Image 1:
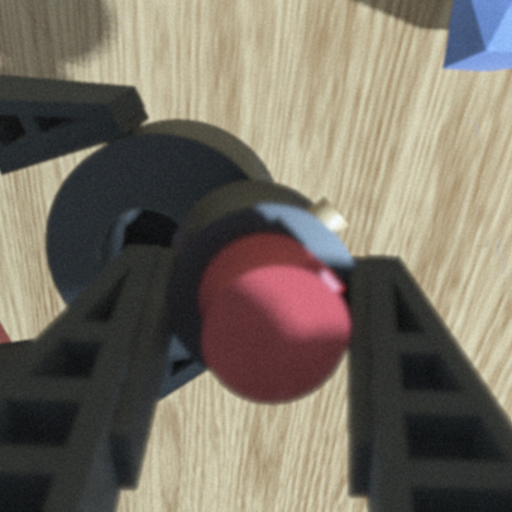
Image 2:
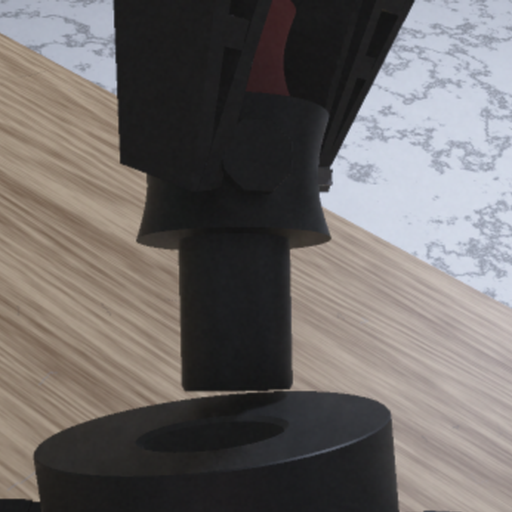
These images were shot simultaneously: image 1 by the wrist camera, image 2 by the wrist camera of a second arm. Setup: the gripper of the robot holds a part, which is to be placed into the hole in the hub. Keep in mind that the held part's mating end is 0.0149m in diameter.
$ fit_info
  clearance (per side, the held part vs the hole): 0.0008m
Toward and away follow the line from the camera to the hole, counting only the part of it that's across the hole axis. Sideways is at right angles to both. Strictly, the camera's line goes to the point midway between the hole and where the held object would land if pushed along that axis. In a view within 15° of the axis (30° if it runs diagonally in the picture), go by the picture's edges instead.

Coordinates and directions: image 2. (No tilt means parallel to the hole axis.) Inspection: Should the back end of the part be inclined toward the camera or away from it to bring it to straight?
The back end should be inclined 8° toward the camera.

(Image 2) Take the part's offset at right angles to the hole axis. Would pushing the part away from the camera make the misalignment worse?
Yes

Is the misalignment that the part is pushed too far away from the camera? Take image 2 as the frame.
Yes
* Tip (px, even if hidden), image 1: (244, 228)
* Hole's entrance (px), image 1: (145, 254)
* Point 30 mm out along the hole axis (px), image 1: (101, 312)
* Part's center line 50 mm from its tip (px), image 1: (276, 335)
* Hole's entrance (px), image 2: (213, 432)
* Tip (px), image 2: (237, 390)
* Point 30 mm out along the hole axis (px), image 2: (182, 168)
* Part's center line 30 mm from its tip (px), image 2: (232, 166)
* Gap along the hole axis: 0.1 cm
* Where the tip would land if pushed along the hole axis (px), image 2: (238, 400)
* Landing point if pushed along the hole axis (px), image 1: (245, 226)
